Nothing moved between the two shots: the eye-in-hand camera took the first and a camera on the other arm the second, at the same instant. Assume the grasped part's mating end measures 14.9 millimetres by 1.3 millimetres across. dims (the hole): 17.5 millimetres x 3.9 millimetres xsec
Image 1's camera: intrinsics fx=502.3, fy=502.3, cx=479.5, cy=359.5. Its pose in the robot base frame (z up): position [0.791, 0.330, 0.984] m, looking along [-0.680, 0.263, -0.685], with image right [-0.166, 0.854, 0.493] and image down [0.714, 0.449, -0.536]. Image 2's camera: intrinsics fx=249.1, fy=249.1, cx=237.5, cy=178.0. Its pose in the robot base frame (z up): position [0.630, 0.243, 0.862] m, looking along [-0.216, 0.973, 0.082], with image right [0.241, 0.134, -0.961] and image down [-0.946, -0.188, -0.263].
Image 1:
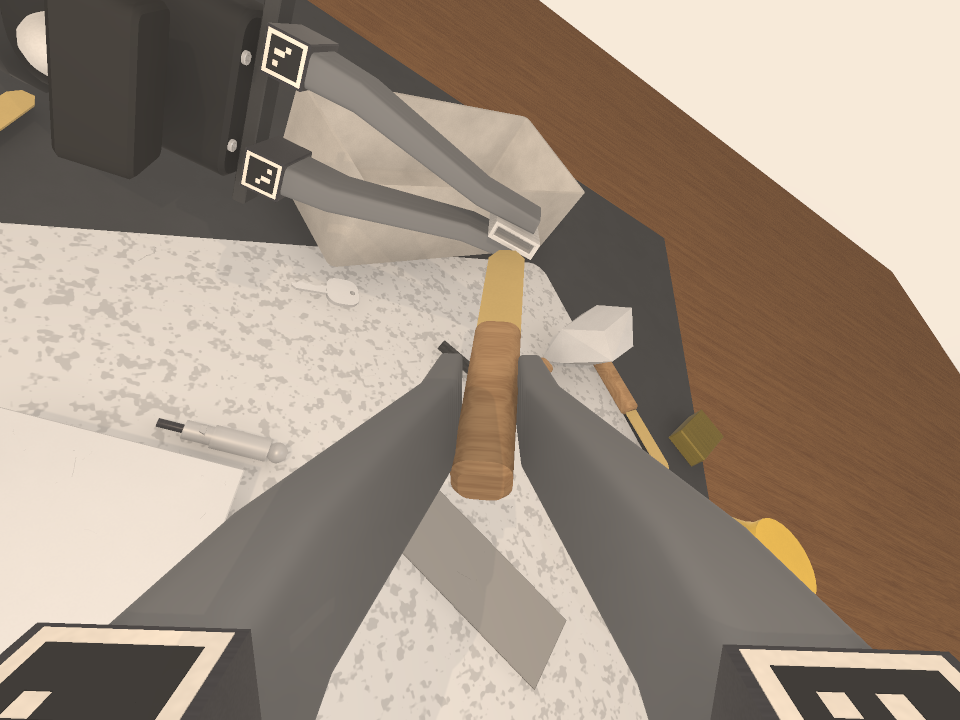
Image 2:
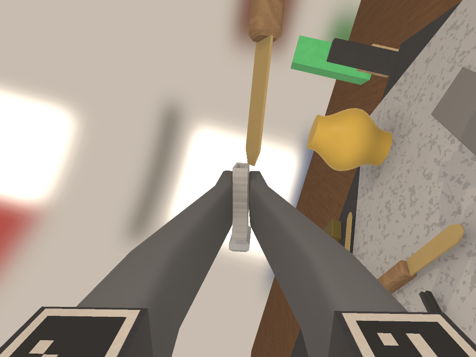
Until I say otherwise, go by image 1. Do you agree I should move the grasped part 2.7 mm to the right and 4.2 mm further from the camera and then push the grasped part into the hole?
Not yet. That move goes the wrong way. Swing the grasped part's rear end 3° to the right and 4° nearer to the camera, pivoting on its tip. Roll it 29° clockwise, as seen from its rear end. Shift the grasped part 2.7 mm to the right and 4.2 mm nearer to the camera. Then guide it straight in.

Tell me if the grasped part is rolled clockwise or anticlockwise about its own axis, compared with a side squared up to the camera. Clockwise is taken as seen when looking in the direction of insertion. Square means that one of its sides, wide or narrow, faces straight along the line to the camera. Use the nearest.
Anticlockwise
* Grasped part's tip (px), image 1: (507, 250)
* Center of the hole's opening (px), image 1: (514, 241)
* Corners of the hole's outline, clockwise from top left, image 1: (498, 227), (534, 247), (529, 254), (493, 235)
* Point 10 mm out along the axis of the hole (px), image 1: (514, 250)
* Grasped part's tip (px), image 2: (251, 164)
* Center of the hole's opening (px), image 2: (241, 165)
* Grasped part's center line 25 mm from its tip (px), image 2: (256, 117)
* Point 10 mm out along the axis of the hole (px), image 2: (242, 146)
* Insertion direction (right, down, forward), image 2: [-0.01, 0.98, 0.19]
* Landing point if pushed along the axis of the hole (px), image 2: (251, 165)
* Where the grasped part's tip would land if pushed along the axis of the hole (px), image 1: (507, 250)
